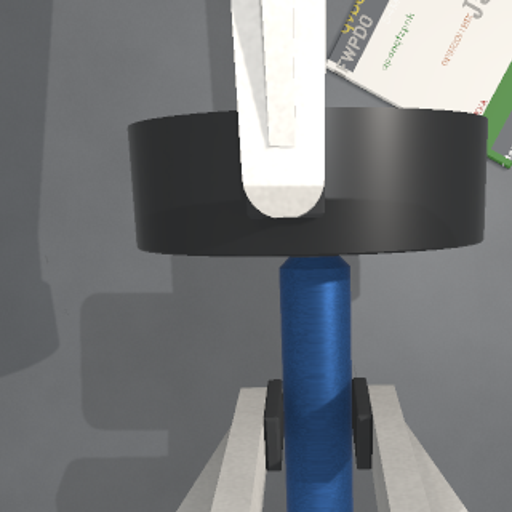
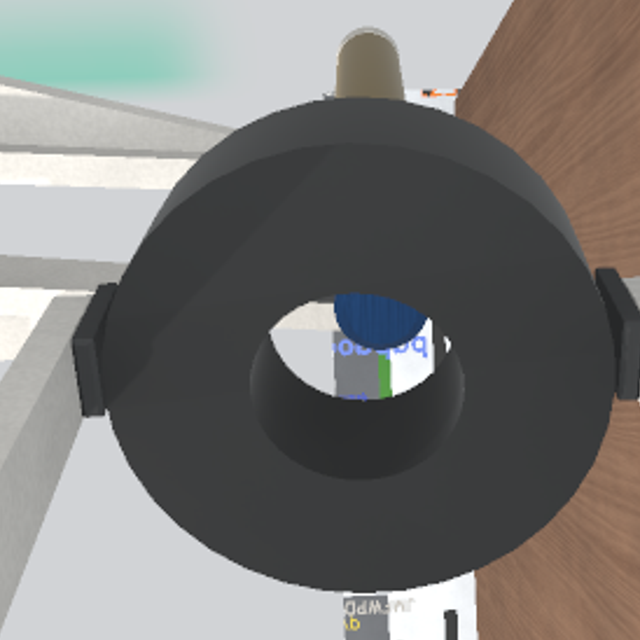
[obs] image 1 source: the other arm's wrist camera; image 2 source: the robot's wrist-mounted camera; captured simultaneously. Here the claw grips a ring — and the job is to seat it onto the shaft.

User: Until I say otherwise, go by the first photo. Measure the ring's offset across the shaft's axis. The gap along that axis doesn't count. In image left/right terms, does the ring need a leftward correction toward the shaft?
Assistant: No

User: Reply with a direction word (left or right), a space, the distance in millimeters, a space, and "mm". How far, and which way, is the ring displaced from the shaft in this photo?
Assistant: left 0.6 mm

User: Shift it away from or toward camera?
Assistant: Away

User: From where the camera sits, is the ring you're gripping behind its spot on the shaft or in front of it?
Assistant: In front

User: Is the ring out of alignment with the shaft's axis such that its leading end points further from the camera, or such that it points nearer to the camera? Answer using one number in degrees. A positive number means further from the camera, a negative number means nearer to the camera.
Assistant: 2.1

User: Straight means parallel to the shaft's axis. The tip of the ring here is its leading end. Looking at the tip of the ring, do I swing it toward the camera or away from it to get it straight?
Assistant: Toward

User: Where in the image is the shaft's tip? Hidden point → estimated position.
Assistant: (314, 256)

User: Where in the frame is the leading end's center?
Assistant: (310, 242)

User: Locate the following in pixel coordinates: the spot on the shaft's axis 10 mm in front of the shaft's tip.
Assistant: (313, 195)

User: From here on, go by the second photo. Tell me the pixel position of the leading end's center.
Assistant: (361, 318)

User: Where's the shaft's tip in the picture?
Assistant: (381, 314)

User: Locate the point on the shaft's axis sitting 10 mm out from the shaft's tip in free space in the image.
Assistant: (383, 350)

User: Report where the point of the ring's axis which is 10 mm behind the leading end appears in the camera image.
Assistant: (359, 355)

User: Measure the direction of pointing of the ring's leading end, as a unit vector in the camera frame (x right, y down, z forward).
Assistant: [0.04, -0.43, 0.90]

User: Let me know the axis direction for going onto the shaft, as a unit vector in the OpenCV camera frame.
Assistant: [0.00, -0.43, 0.90]

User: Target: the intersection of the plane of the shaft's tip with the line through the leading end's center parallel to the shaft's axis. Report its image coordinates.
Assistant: (361, 310)

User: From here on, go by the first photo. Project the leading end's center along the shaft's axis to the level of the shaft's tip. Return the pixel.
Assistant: (310, 256)
